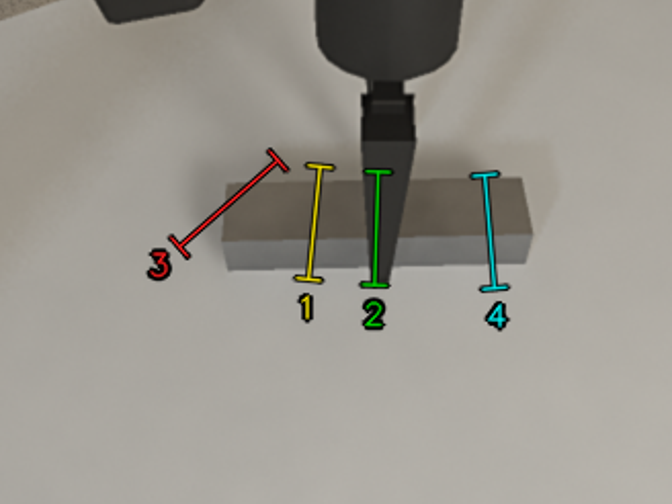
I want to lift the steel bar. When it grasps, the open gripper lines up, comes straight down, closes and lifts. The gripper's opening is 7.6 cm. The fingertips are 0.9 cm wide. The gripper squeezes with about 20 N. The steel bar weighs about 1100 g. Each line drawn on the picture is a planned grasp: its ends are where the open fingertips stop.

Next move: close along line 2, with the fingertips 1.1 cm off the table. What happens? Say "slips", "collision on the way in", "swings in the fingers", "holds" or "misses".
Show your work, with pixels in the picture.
Open fingertips: [374, 285] and [378, 171]
Way in: clear.
The fingers overlap it by 1.4 cm from their tips.
Width at the pads: 3.9 cm
Once gripped, the pads press on it head-on.
Weight: about 1100 g
Center of mass: [376, 223], 0.0 cm horizontally from the middle of where it's gripped
The pads can hold that.
Answer: holds
